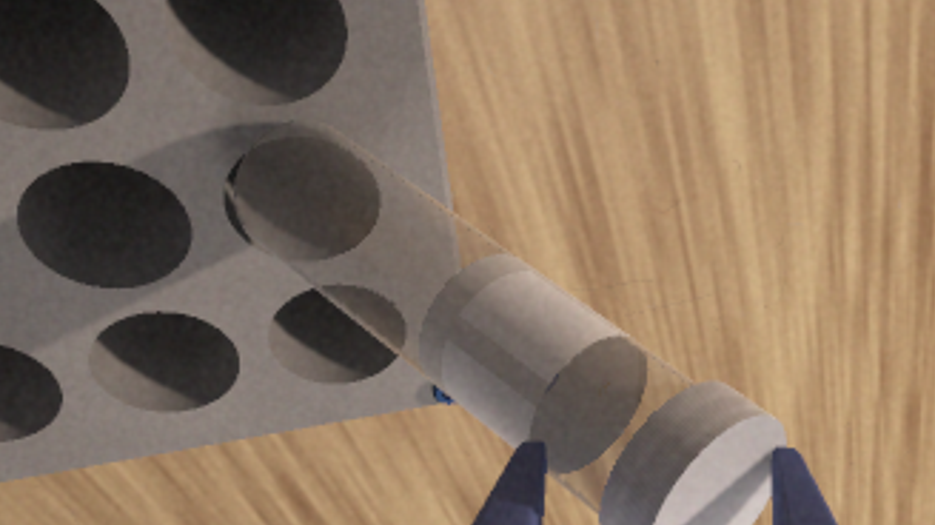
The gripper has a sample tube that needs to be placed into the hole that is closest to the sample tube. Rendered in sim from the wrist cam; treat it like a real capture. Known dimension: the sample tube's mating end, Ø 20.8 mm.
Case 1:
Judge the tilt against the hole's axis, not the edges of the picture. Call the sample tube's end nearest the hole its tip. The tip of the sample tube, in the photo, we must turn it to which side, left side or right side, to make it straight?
right
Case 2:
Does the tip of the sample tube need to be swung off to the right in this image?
Yes.
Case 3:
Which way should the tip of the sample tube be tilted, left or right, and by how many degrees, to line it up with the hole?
Right, 28.2 degrees
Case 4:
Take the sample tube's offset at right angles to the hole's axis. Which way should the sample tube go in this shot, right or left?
It should go right.
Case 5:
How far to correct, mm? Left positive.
-1 mm
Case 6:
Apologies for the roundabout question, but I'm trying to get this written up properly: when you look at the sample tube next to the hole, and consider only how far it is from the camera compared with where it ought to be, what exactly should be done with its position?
Move it farther from the camera
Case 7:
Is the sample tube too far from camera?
No
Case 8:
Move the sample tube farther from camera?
Yes
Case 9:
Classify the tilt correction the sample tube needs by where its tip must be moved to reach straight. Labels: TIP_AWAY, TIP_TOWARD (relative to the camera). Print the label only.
TIP_TOWARD
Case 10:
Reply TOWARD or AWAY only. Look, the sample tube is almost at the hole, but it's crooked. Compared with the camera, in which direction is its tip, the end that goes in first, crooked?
AWAY
